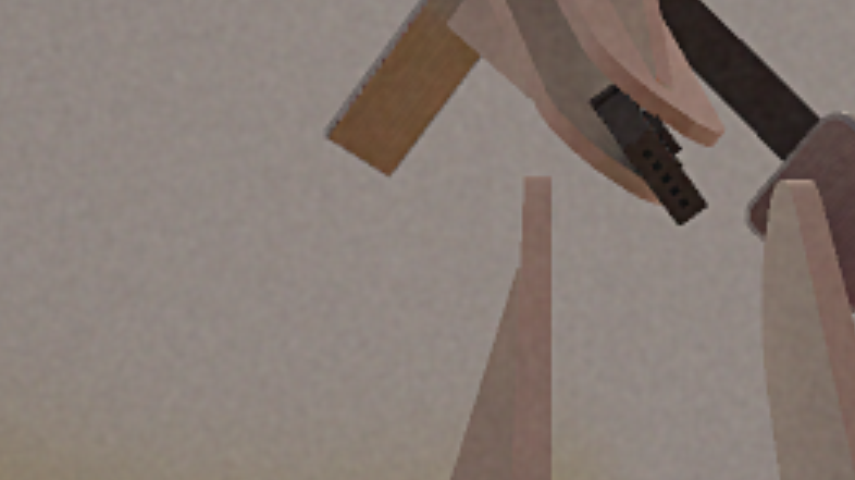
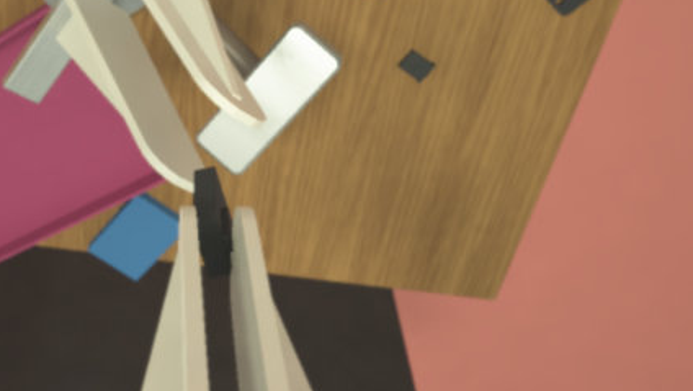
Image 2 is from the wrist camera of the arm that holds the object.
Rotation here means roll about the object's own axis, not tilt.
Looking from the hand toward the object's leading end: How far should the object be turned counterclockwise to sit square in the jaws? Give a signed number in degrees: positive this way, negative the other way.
-18
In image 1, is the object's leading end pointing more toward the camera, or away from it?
Toward
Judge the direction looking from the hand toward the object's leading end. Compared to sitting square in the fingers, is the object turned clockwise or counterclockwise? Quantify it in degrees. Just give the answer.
18 deg counterclockwise
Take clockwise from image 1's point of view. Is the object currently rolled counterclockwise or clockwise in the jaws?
Clockwise
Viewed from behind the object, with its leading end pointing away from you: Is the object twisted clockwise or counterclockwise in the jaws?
Counterclockwise
